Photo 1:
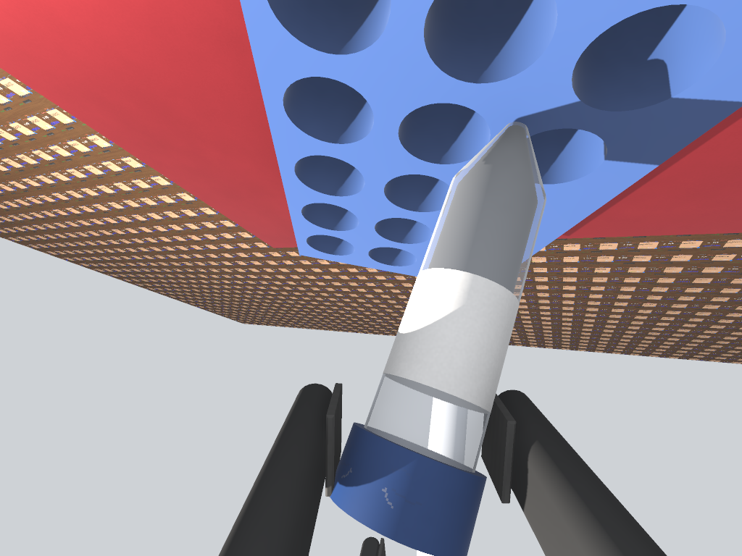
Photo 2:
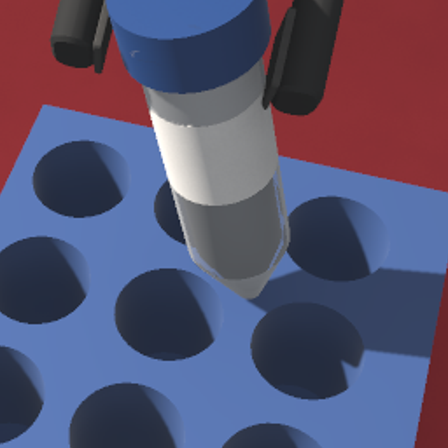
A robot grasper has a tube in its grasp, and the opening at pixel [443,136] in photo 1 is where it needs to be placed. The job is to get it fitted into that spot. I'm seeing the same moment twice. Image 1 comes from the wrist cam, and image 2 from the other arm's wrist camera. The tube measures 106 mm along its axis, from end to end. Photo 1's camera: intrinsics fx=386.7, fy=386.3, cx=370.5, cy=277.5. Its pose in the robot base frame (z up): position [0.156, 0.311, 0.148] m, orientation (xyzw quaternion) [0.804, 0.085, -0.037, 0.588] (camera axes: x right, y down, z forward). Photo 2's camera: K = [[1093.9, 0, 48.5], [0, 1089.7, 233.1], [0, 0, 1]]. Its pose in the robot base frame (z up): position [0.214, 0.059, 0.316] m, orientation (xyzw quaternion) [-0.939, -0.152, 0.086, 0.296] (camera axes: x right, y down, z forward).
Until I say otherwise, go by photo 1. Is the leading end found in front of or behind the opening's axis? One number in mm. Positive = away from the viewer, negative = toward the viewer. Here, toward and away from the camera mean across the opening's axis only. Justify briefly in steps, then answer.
Photo 1: leading end at (516, 129), opening at (443, 136)
Photo 2: leading end at (249, 289), opening at (168, 313)
Let g be the gap along the axis, d the offset away from photo 1's camera, and s the offset to the right in photo 1
s ≈ 21.5 mm
In photo 1 it looks -3.3 mm out along the axis: 0.78 g + 0.63 d - 0.06 s = -3.3
In photo 2 it looks 7.3 mm out along the axis: 0.52 g - 0.85 d + 0.03 s = 7.3
Solving: g = 2.5 mm, d = -6.3 mm
=> -6.3

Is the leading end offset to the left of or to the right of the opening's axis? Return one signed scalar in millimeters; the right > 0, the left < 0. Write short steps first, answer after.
Leading end at (516, 129), opening at (443, 136)
Gap along the axis ≈ 2.5 mm
Pushed straight in, it lands at (516, 123)
Its miss has a component of 72.3 px to the right
Scale that way ≈ 3.36 px/mm
Offset = 72.3 / 3.36 = 21.5 mm
=> 21.5

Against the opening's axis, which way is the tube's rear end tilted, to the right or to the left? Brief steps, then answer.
Leading end at (516, 129)
50 mm back along its center line: (468, 283)
If it were straight, that would be at (507, 292)
The difference has a component of 39.9 px to the left
At about 4.13 px/mm, that's 39.9 / 4.13 = 9.7 mm
Its rear end leans asin(9.7 / 50) = 11° that way, so its leading end points to the right
=> Left

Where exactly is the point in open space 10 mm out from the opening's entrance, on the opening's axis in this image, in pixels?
(439, 163)

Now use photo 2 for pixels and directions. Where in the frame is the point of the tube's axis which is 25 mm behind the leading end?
(237, 233)

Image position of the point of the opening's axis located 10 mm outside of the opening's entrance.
(169, 293)

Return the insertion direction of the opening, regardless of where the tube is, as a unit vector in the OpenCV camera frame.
[0.07, 0.58, 0.81]

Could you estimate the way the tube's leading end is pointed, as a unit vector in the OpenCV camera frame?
[0.26, 0.60, 0.76]

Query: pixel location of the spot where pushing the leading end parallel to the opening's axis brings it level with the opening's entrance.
(248, 294)

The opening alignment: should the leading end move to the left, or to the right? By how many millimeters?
Left, 20.7 mm

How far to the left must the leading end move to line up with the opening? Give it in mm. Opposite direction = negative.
20.7
